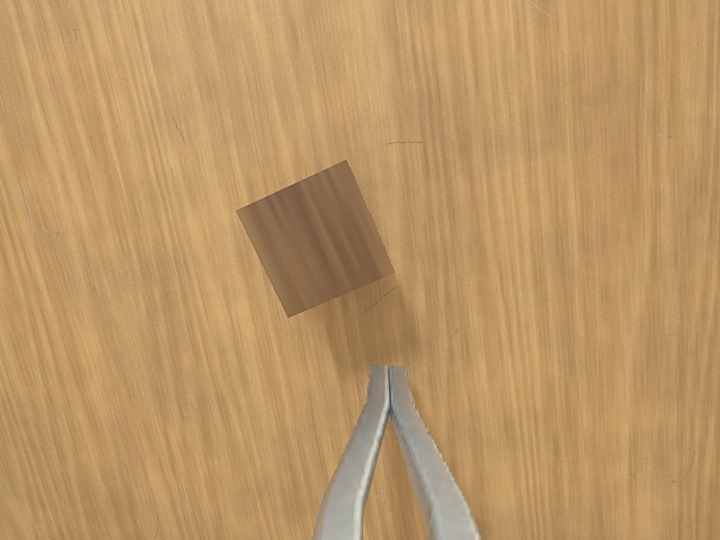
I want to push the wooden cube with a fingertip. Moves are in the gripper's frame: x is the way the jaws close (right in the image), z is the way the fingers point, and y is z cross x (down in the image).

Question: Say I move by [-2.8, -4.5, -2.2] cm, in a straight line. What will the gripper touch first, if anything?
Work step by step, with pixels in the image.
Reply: Path of the gripper's tip: [388, 373] to [304, 323]
Height above the table: 1.3 cm to 5.0 cm
Nothing is in the way.
Answer: Nothing

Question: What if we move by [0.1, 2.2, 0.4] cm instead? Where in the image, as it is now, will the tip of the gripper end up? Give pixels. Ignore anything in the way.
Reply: [386, 401]
